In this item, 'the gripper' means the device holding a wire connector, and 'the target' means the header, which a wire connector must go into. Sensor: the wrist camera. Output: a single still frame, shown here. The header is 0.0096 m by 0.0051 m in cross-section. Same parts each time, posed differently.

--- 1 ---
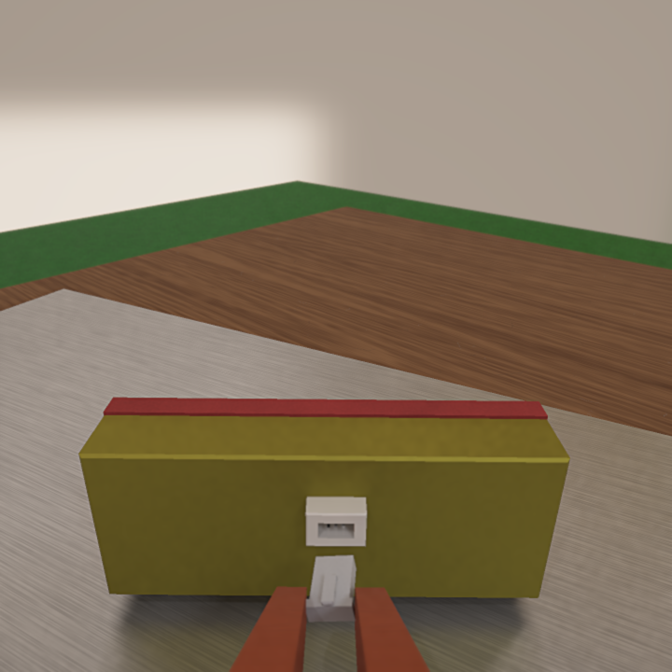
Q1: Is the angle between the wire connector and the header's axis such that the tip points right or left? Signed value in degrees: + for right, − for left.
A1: 6

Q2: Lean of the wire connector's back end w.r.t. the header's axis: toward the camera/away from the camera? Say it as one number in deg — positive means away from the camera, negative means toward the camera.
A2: 4

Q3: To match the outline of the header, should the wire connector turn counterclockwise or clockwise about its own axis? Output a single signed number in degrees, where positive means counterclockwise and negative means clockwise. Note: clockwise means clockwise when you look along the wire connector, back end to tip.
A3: -10

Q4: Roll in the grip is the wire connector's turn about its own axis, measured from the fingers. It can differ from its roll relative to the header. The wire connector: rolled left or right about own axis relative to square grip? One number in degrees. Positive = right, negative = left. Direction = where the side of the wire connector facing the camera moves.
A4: -10

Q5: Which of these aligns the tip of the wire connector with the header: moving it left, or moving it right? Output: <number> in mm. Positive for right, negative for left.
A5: 0

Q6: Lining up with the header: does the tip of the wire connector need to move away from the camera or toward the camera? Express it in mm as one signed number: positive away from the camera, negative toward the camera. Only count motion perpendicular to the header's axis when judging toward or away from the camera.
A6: 2

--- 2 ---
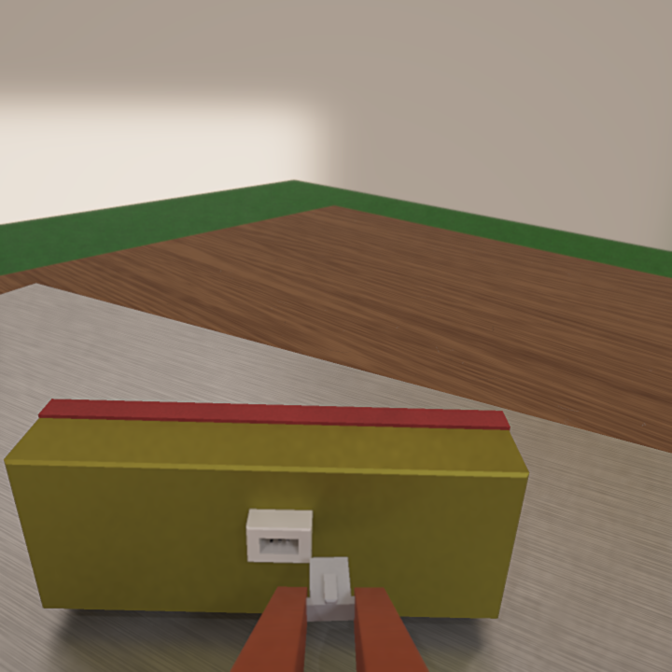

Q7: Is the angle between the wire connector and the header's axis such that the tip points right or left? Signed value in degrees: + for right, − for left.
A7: -3

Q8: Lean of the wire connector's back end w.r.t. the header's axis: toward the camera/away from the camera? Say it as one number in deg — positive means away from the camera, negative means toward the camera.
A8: -1

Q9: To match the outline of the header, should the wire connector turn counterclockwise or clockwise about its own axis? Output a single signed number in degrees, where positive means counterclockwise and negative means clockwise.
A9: -1

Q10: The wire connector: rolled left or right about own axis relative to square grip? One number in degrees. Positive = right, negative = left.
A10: 0

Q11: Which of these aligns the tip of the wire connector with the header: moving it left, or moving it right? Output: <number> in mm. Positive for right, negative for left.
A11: -12

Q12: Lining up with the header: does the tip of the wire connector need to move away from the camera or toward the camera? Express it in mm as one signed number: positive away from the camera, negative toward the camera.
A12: -2

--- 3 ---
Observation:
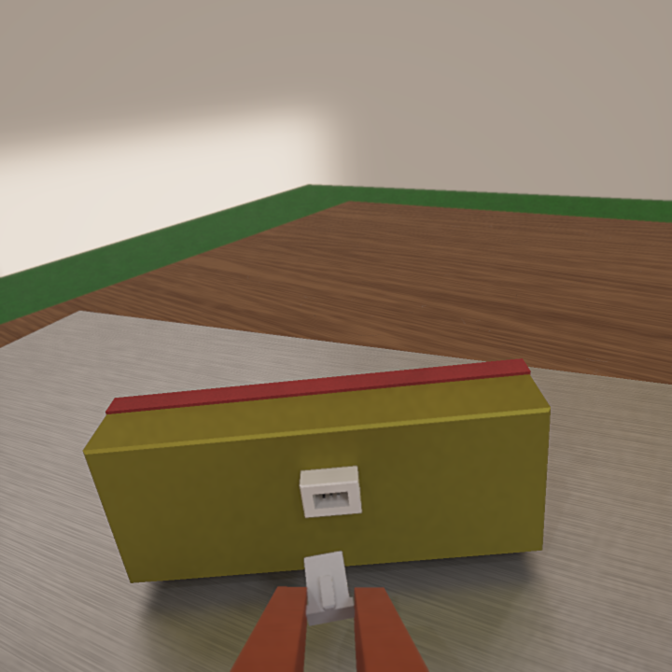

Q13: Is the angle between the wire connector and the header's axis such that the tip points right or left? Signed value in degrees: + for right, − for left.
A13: -8

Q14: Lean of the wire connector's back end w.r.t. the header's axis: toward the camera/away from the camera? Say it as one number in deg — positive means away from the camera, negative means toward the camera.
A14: 11

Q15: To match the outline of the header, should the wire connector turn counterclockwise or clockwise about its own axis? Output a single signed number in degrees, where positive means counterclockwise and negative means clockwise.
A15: -1

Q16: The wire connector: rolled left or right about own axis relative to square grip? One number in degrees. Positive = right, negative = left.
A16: -7

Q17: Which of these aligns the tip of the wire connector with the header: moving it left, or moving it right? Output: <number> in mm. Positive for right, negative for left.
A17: 2

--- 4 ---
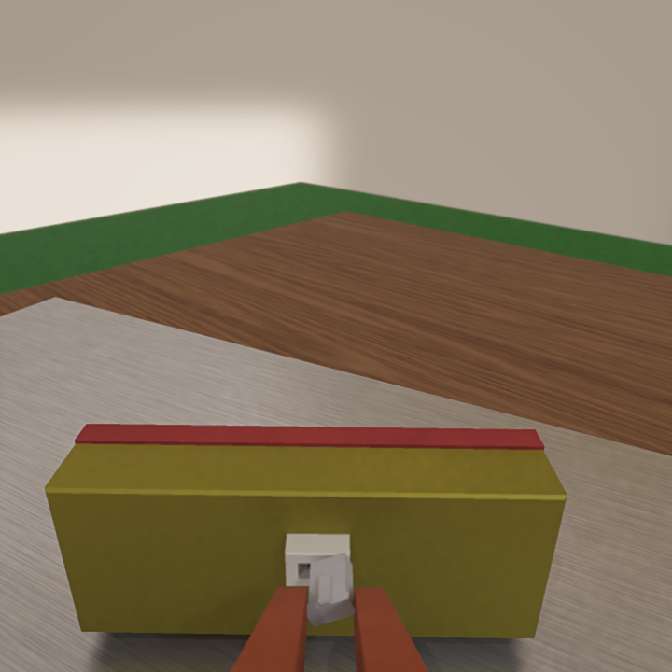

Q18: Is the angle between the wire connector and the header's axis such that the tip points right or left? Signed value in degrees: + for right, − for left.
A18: 0

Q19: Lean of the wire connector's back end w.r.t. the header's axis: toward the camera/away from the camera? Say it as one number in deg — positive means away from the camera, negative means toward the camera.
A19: 0

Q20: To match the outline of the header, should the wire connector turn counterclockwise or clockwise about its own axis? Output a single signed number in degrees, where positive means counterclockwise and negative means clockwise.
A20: -24

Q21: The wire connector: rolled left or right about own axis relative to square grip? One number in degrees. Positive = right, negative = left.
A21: -24

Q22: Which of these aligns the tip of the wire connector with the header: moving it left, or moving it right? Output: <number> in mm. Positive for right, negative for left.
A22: -3

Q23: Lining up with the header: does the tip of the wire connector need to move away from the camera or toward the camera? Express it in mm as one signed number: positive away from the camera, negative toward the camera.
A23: 4

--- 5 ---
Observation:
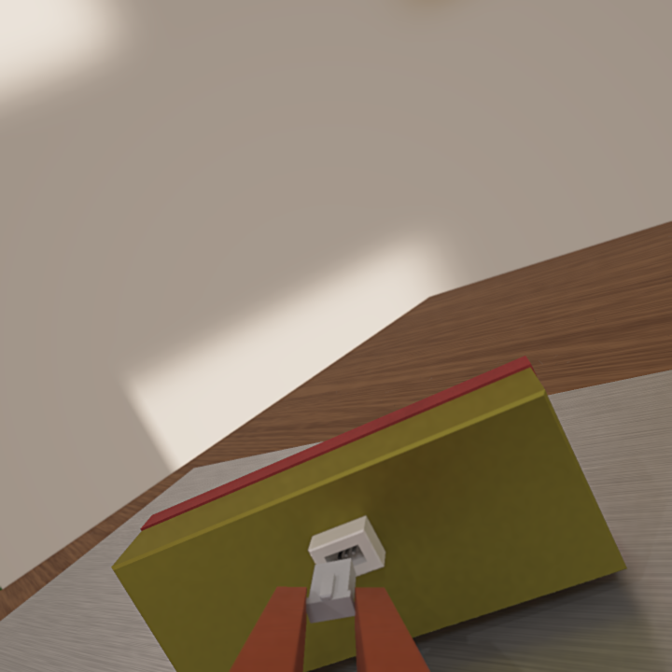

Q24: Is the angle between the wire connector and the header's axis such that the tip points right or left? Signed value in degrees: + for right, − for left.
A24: -3

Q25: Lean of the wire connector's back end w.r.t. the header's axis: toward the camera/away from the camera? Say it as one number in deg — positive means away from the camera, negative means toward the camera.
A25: 1

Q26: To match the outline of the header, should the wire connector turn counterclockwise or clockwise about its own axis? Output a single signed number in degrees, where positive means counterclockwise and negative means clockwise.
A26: 12

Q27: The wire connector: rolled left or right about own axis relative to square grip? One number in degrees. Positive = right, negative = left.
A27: -16

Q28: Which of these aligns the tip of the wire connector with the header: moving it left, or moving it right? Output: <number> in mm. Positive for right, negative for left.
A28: 2

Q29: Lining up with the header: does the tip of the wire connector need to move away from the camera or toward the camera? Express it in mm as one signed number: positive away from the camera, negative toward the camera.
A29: 0
